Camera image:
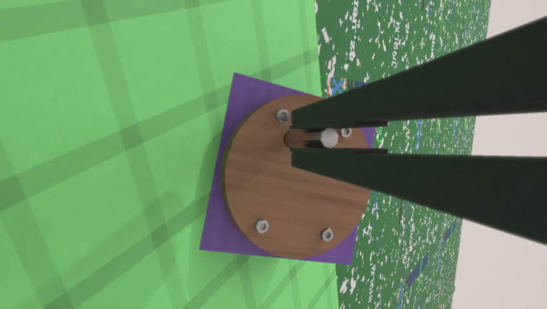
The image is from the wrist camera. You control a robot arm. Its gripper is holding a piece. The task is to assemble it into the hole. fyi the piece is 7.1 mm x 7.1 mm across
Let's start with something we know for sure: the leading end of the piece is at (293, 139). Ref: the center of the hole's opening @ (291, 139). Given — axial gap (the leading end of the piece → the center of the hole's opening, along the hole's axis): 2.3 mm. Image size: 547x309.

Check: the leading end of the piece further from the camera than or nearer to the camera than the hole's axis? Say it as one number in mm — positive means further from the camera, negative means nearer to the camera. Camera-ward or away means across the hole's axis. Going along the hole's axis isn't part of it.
0.0

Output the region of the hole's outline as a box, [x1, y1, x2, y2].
[283, 130, 298, 147]

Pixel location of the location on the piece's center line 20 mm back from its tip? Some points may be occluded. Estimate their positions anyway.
(315, 138)

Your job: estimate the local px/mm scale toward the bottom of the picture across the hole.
2.2

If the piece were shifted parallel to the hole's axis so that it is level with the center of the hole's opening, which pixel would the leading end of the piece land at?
(291, 139)

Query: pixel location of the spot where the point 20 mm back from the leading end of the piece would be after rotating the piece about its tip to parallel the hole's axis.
(315, 138)

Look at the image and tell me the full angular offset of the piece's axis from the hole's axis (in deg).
0°

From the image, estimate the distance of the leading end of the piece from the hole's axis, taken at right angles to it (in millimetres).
0.0 mm
